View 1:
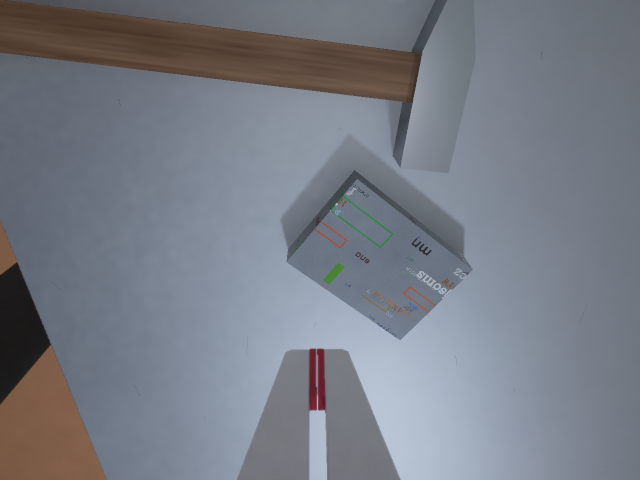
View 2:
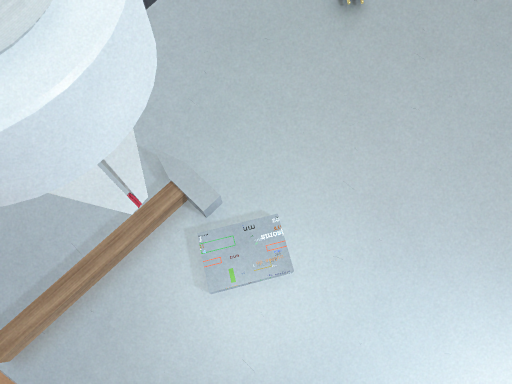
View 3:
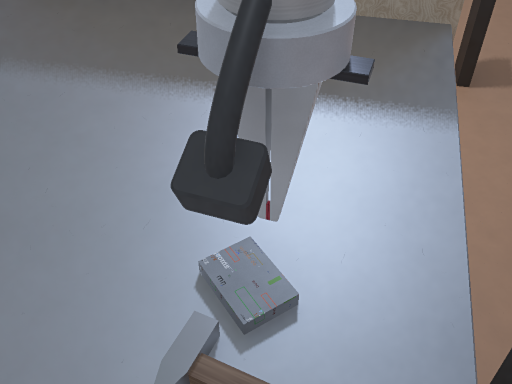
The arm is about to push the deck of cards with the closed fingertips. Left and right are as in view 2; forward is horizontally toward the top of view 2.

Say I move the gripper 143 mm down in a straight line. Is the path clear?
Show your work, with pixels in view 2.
Path of the gripper's tip: (137, 203) to (182, 249)
Height above the table: 164 mm to 21 mm
Nothing is in the way.
Answer: Yes
